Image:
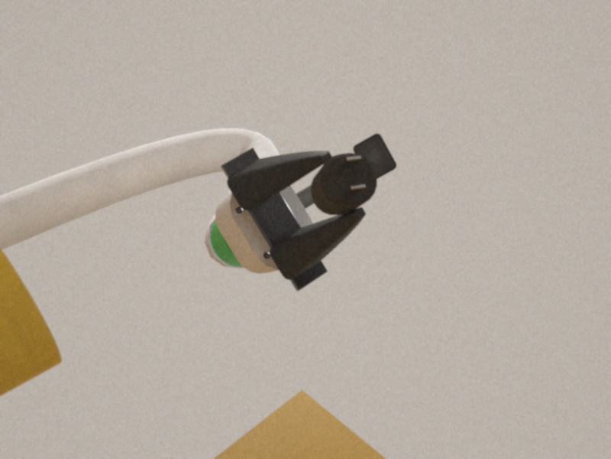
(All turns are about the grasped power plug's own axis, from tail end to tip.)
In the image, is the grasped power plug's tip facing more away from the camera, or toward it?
Toward
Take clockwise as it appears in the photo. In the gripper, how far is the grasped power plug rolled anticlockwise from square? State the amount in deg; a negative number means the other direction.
-24.1
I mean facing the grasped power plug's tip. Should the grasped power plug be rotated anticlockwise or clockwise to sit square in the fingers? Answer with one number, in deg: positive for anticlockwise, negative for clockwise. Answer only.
24.1
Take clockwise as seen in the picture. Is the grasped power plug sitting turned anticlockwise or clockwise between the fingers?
Clockwise
